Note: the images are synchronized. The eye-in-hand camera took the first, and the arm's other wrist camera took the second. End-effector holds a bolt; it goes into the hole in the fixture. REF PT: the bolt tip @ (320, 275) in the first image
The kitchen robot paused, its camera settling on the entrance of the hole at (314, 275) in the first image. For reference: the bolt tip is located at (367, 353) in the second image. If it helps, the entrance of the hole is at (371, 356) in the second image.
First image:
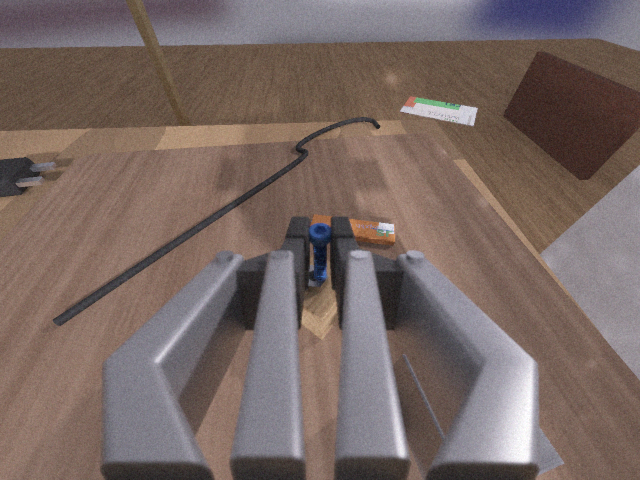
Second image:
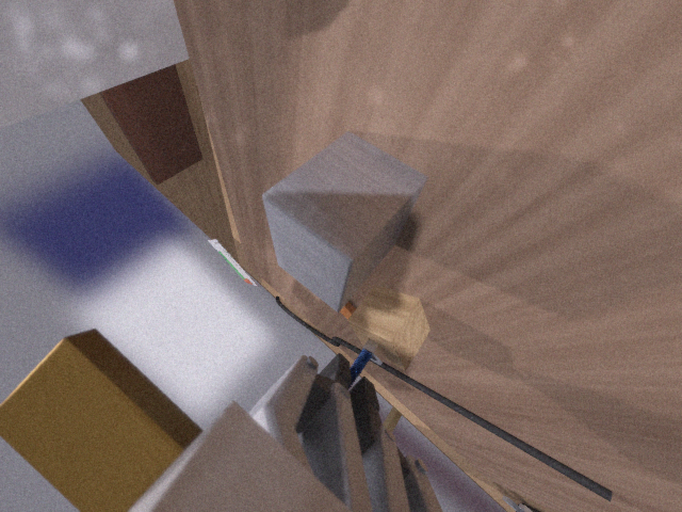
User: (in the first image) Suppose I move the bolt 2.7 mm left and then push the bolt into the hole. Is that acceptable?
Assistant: Yes. It's already straight, so go ahead.
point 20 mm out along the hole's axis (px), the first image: (313, 250)
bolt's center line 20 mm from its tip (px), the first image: (320, 248)
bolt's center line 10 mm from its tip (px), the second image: (355, 369)
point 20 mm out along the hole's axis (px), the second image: (347, 391)
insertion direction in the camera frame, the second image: [0.61, -0.65, 0.44]
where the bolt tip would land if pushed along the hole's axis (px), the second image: (367, 352)
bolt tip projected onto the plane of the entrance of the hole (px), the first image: (320, 275)
